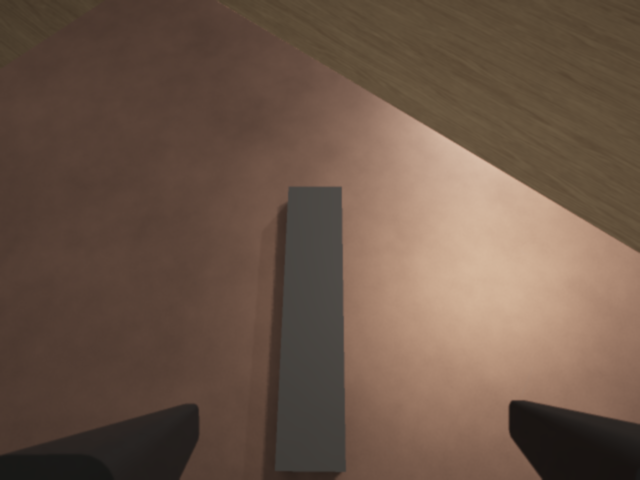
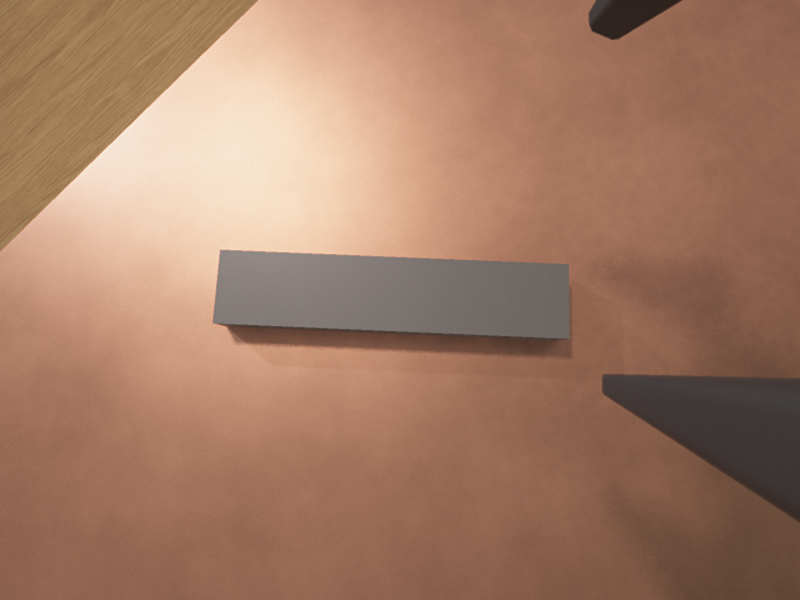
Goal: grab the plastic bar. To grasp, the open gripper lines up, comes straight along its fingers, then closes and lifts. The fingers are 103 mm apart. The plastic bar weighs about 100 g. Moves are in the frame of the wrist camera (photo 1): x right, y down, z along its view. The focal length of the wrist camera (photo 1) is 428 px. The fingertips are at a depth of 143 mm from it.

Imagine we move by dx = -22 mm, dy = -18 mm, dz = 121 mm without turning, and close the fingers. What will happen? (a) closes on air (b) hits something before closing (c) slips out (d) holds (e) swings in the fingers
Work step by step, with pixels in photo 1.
Open fingertips: [218, 310] and [385, 308]
Their height above the table: 10 mm
Way in: clear.
The fingers overlap it by 12 mm from their tips.
Width at the pads: 35 mm
Once gripped, the pads press on it head-on.
Weight: about 100 g
Center of mass: [313, 312]
The pads can hold that.
Answer: d

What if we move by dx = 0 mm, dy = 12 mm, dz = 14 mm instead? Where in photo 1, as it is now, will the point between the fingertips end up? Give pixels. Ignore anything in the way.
[350, 437]

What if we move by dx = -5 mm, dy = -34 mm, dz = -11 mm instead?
[341, 325]

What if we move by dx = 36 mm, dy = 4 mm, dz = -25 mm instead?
[491, 474]

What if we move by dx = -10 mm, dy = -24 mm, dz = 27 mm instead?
[323, 331]

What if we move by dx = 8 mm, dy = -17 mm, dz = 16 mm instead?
[370, 356]

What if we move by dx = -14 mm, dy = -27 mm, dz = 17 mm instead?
[312, 329]
